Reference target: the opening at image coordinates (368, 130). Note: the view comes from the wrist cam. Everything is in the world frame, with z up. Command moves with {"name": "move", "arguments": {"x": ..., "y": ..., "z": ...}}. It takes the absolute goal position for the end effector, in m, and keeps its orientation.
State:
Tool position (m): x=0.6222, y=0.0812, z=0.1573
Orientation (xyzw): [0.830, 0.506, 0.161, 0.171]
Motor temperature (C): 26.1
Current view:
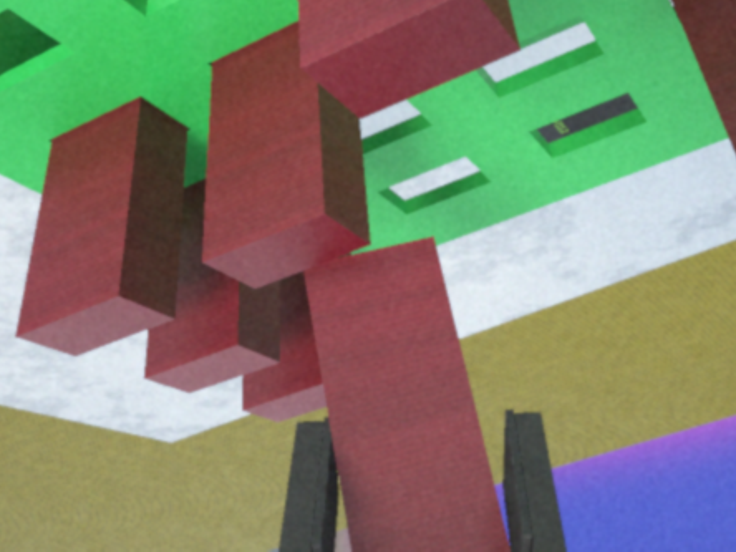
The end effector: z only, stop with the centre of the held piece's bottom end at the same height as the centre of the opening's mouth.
{"name": "move", "arguments": {"x": 0.6222, "y": 0.0812, "z": 0.1311}}

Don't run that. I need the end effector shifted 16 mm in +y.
{"name": "move", "arguments": {"x": 0.6222, "y": 0.0972, "z": 0.1573}}
